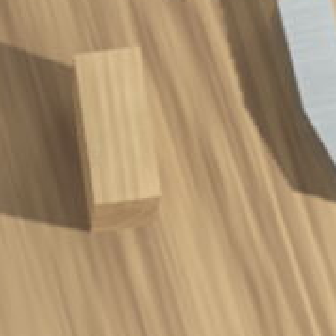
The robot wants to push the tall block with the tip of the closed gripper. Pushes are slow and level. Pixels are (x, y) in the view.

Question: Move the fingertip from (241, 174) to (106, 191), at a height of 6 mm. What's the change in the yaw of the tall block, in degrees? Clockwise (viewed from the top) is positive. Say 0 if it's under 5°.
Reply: 42
